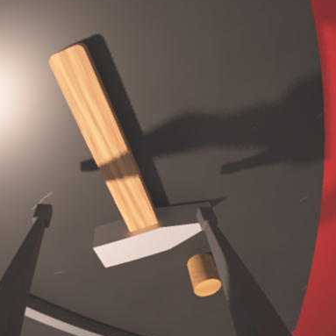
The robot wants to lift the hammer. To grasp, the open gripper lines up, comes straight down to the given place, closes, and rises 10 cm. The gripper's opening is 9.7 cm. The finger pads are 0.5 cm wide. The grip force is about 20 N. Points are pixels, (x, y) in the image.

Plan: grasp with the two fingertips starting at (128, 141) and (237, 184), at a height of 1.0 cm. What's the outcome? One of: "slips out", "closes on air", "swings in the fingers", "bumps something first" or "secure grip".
bumps something first
